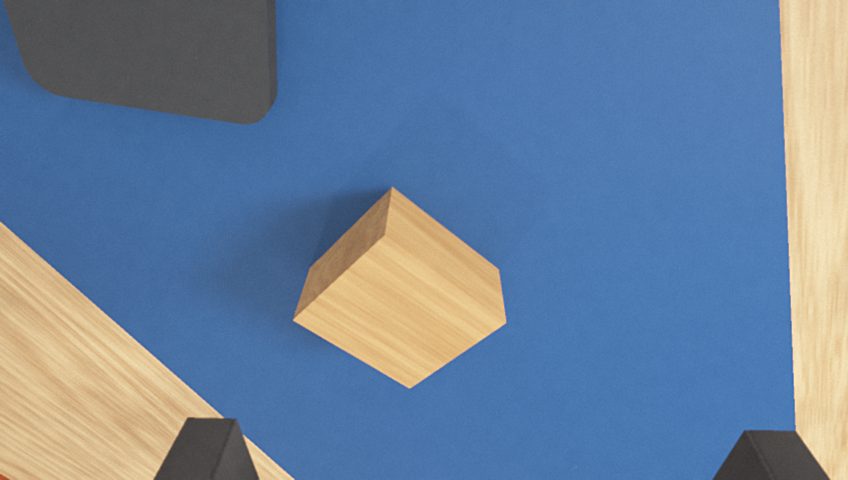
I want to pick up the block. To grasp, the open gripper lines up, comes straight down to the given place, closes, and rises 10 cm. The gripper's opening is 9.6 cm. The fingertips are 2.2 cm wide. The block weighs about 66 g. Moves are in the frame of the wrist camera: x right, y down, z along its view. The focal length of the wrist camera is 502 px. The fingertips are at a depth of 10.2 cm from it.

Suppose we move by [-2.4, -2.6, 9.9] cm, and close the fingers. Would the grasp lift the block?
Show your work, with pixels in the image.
Open fingertips: [275, 283] and [514, 286]
Their height above the table: 1.9 cm
Way in: clear.
The fingers overlap it by 1.3 cm from their tips.
Width at the pads: 8.2 cm
Once gripped, the pads press on it head-on.
Weight: about 66 g
Center of mass: [401, 293], 0.6 cm horizontally from the middle of where it's gripped
The pads can hold that.
Answer: Yes.

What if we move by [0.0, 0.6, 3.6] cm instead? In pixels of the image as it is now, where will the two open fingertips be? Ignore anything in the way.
[294, 418] and [644, 426]

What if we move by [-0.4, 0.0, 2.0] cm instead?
[263, 415] and [657, 424]

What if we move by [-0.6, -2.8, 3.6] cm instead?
[273, 295] and [622, 300]

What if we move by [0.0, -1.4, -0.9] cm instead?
[231, 395] and [753, 407]

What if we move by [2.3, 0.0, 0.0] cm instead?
[358, 450] and [835, 461]

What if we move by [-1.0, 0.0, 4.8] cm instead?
[272, 382] and [593, 389]
